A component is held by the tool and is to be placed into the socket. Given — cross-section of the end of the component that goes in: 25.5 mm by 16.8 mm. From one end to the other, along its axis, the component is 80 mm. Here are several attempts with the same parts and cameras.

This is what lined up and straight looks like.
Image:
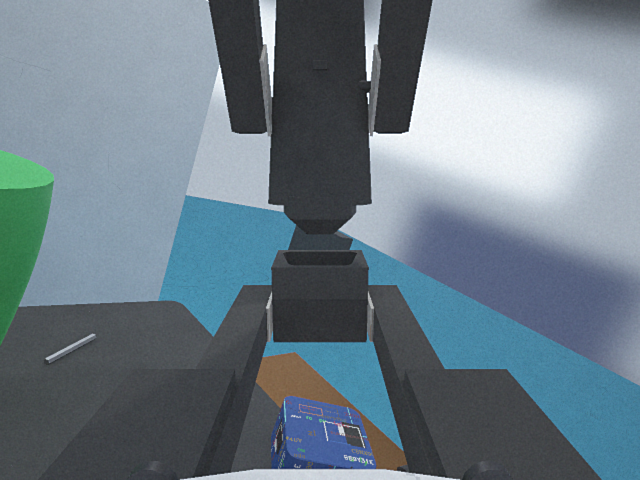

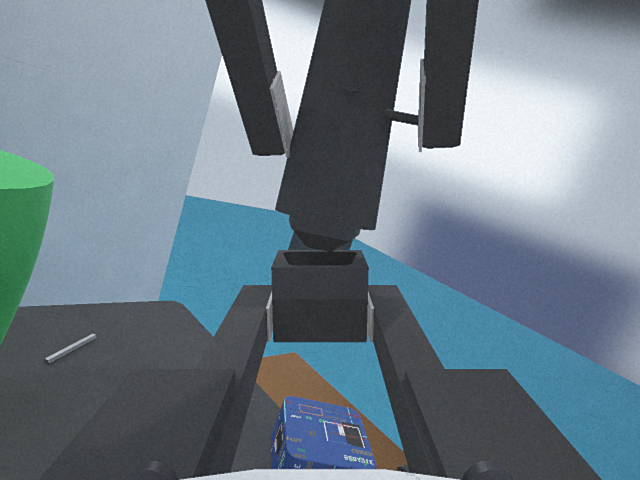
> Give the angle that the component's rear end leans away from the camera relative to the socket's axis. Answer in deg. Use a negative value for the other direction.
-1
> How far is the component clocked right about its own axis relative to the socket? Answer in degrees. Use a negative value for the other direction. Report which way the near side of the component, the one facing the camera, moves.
-4
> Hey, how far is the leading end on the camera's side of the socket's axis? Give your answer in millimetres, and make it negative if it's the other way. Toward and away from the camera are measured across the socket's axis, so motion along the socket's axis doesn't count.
-0.2

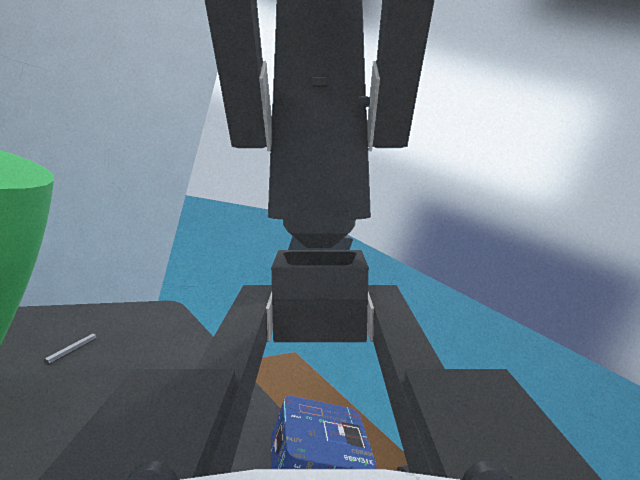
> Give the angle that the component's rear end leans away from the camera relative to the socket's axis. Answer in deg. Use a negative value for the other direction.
0
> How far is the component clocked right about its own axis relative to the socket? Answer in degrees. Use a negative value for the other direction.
0
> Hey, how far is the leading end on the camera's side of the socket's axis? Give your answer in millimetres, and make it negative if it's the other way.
0.3

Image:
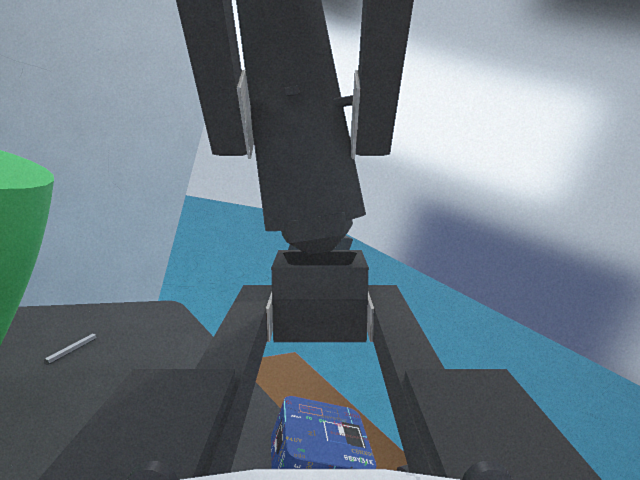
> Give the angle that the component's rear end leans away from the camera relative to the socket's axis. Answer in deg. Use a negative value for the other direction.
0
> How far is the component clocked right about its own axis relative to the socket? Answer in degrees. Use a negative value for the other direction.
0
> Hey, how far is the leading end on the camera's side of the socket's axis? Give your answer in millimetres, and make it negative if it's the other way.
-0.4

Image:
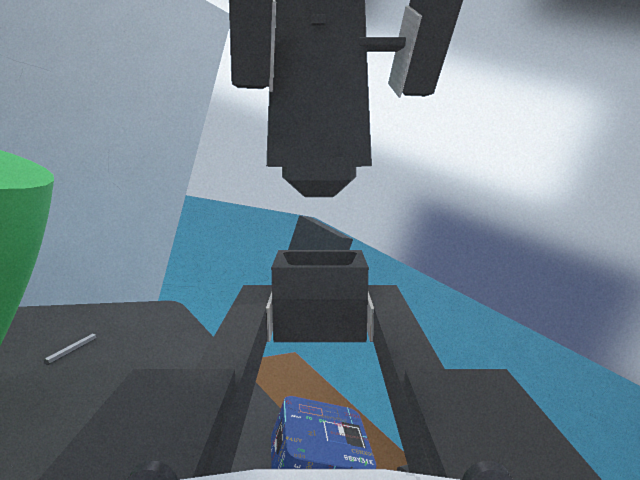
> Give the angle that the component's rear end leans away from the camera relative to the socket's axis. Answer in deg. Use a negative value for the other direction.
0
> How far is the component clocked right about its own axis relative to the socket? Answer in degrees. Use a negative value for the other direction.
0
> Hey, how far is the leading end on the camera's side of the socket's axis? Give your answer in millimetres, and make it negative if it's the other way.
-0.1

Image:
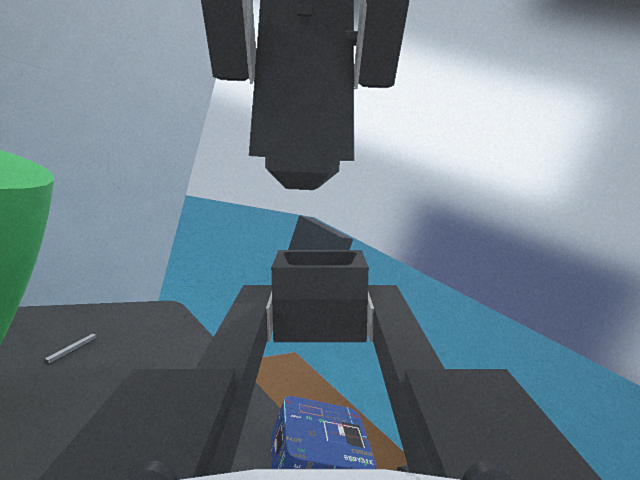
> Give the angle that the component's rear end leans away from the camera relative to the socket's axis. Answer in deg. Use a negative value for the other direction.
0
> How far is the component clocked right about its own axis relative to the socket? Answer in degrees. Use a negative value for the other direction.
-1
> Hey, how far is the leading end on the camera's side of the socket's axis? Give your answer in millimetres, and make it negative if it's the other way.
-0.6

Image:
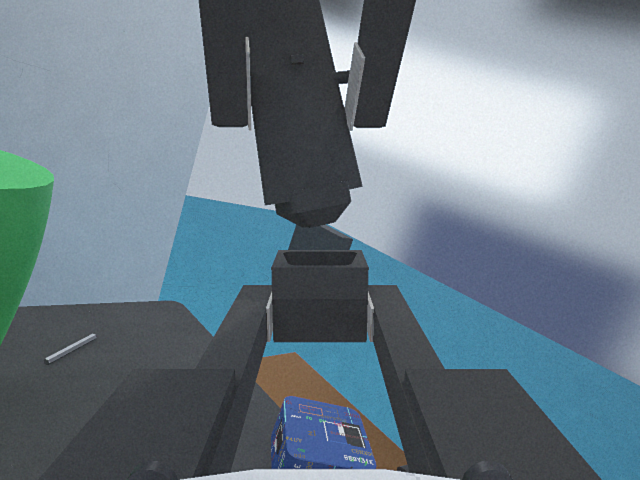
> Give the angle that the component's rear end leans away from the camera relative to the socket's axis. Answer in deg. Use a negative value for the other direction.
4
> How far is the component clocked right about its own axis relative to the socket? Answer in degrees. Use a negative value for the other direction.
18
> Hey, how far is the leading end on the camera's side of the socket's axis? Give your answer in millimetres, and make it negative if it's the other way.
-0.4

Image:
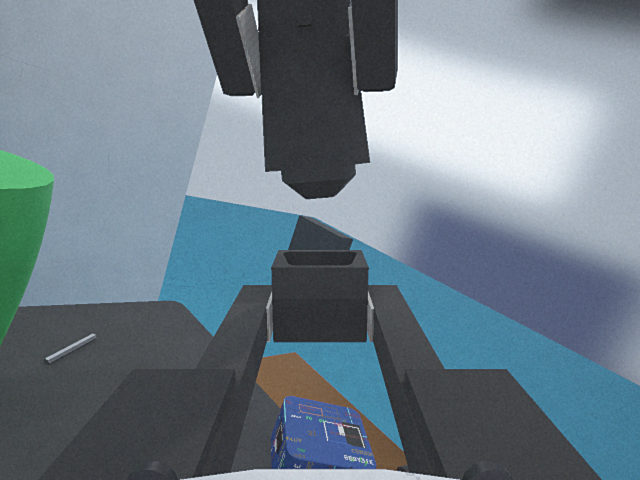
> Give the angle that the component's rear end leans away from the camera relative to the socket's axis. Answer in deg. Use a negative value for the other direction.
0
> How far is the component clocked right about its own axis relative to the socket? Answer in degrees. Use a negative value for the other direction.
-1
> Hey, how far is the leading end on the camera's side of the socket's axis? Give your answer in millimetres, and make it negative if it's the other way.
0.1
